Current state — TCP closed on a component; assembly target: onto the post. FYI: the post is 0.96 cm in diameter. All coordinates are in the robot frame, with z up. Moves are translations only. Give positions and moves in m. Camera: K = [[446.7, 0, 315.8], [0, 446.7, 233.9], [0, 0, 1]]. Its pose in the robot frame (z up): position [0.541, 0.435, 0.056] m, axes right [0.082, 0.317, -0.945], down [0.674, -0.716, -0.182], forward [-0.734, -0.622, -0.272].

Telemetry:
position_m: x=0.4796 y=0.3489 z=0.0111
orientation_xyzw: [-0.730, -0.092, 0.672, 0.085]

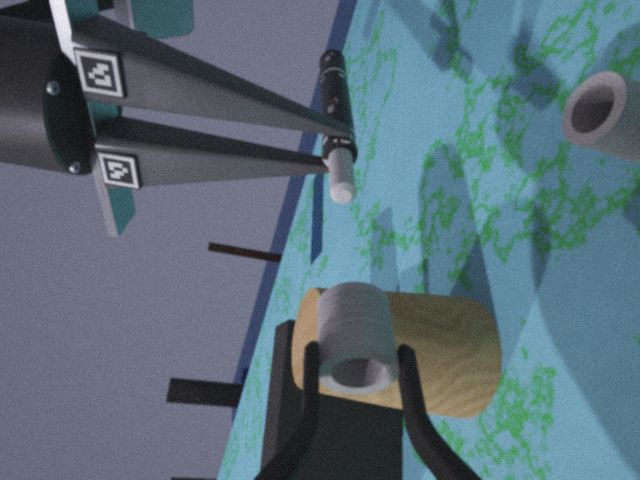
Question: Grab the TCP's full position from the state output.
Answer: x=0.4796 y=0.3489 z=0.0111

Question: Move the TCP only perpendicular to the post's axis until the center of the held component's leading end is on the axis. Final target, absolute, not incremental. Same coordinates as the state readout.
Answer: x=0.4796 y=0.3489 z=0.0111

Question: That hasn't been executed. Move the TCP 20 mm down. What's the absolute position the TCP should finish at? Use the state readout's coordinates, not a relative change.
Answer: x=0.4796 y=0.3489 z=-0.0089

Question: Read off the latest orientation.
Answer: [-0.730, -0.092, 0.672, 0.085]
